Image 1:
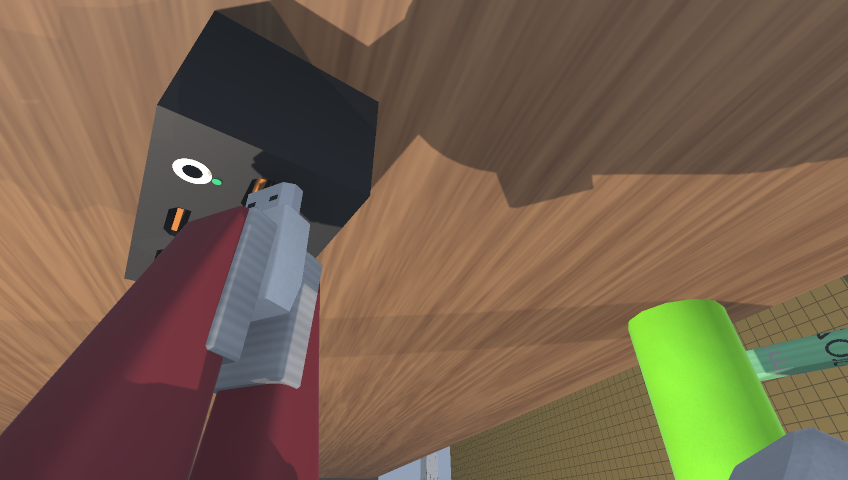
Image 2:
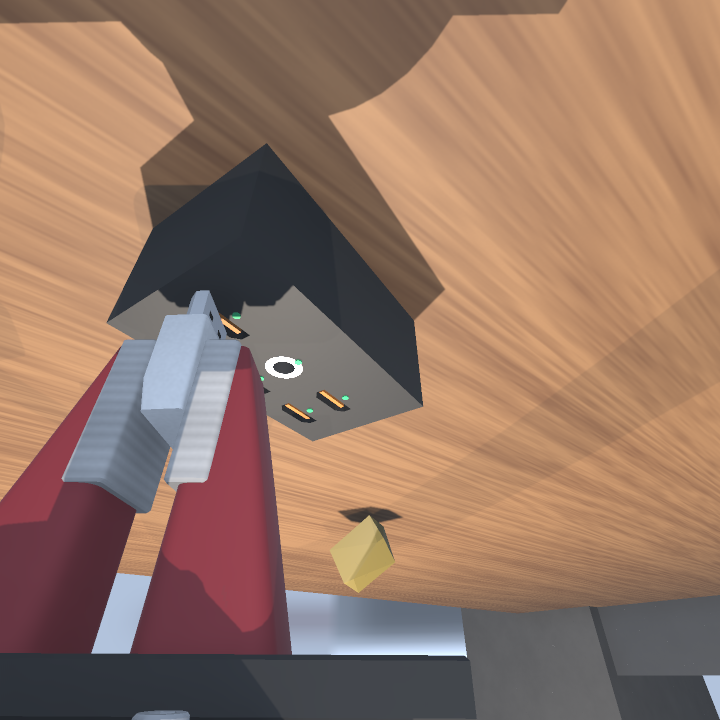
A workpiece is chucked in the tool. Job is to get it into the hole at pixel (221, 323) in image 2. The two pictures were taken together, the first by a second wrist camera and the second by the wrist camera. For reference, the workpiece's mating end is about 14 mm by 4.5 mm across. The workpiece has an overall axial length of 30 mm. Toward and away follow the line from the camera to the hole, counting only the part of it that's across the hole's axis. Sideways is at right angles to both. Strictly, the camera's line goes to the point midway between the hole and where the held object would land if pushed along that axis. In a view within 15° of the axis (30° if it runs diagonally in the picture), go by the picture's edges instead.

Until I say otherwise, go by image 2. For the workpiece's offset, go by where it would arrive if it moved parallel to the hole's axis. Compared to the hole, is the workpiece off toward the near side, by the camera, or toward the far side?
Toward the near side, 5.0 mm.
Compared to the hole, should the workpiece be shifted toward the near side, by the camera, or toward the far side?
Toward the far side, 5.0 mm.
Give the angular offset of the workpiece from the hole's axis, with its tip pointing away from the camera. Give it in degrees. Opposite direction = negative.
1.9
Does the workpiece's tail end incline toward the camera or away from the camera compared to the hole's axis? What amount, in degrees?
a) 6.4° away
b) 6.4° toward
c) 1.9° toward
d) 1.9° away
c
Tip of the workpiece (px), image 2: (208, 312)
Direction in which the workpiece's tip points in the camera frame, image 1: [-0.04, -0.83, 0.56]
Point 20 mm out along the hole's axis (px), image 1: (234, 265)
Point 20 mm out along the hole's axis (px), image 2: (202, 392)
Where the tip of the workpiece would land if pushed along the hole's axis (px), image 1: (274, 186)
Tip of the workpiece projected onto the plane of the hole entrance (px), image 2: (210, 306)
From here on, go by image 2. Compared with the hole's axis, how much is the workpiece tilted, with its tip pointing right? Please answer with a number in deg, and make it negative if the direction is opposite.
-1.2
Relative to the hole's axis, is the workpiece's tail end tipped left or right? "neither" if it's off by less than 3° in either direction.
neither
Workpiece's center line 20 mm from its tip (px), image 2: (189, 384)
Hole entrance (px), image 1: (256, 195)
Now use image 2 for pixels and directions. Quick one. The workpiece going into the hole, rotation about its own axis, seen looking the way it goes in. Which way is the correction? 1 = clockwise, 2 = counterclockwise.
2
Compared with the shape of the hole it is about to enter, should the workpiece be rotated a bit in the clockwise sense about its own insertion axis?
No
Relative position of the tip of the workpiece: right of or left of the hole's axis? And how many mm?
3.3 mm left
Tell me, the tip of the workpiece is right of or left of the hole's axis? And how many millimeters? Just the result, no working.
3.3 mm left
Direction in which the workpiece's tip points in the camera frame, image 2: [-0.05, -0.79, 0.62]
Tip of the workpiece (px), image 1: (272, 193)
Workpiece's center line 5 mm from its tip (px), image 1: (268, 209)
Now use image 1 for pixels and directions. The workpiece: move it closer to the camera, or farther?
Farther
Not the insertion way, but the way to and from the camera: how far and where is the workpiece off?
5.1 mm too close to the camera
